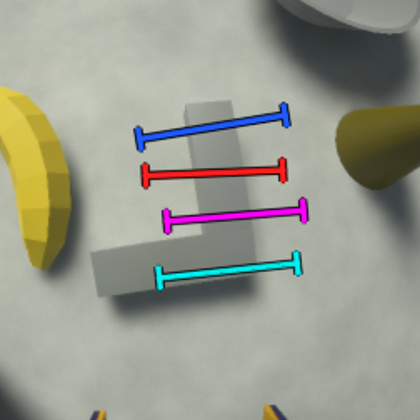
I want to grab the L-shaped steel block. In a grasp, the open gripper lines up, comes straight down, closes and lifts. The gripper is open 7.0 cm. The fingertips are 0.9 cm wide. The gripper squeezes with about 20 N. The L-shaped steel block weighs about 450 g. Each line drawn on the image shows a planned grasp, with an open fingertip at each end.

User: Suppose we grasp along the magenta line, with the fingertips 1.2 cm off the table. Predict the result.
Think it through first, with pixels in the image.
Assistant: Open fingertips: [167, 221] and [303, 210]
Way in: clear.
The fingers overlap it by 0.7 cm from their tips.
Width at the pads: 2.1 cm
Once gripped, the pads press on it head-on.
Weight: about 450 g
Center of mass: [193, 217], 1.6 cm horizontally from the middle of where it's gripped
The pads can hold that.
Answer: It's held firmly, and lifts cleanly.
